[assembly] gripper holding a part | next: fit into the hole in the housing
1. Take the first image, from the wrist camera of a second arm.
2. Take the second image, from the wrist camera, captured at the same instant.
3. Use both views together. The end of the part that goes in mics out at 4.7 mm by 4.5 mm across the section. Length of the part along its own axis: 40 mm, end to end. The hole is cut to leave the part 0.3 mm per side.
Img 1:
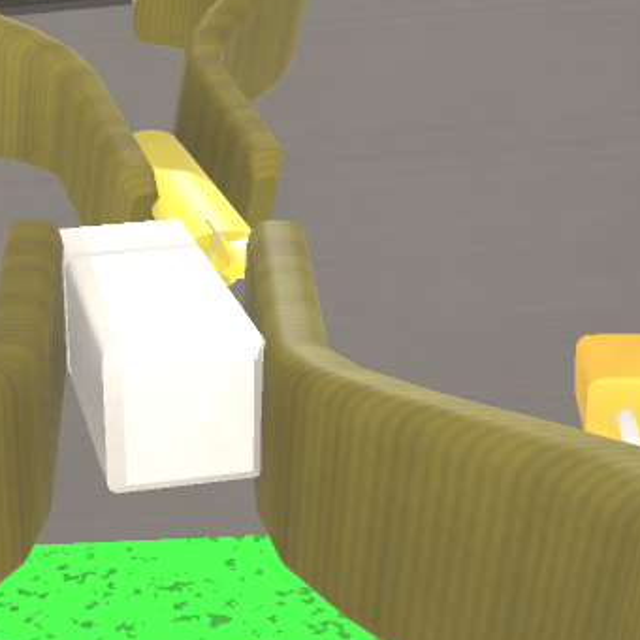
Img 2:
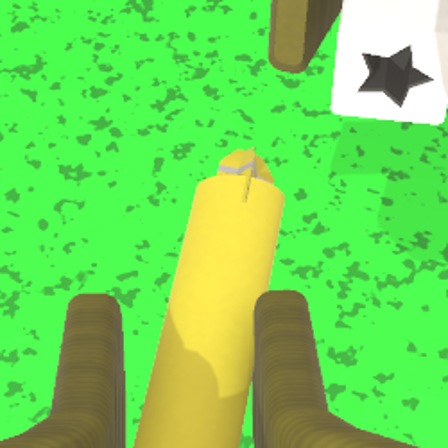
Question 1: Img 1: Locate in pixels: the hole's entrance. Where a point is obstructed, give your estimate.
x=120, y=284

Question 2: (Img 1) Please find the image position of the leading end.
x=235, y=271

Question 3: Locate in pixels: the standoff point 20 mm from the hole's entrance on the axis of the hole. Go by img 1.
x=82, y=206

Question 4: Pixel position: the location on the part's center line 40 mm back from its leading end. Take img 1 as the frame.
x=148, y=149

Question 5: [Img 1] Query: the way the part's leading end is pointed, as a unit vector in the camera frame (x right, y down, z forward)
[0.16, 0.38, -0.91]

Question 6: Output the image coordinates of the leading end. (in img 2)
x=248, y=156

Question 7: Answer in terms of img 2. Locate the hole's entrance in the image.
x=392, y=75

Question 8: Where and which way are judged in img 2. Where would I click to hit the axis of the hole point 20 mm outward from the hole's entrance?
x=373, y=245

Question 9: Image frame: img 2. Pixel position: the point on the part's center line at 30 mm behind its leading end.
x=186, y=445

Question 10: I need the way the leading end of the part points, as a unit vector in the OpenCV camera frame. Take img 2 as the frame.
[0.17, -0.79, 0.59]

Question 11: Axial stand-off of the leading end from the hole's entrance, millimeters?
8.4 mm

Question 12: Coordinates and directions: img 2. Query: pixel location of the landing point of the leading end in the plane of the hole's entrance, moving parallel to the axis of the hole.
x=261, y=91

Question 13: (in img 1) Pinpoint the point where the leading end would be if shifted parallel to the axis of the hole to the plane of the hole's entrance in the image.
x=262, y=308

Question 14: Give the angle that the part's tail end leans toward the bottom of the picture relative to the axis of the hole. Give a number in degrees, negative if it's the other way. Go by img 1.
0

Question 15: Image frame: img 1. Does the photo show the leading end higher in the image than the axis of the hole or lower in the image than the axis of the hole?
lower

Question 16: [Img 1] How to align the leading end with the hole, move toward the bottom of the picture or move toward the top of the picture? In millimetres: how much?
up, 2.7 mm

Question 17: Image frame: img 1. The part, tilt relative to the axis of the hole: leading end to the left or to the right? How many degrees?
0°

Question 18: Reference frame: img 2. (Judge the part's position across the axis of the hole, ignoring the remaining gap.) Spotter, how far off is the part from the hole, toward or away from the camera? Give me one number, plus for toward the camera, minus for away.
-3.6 mm
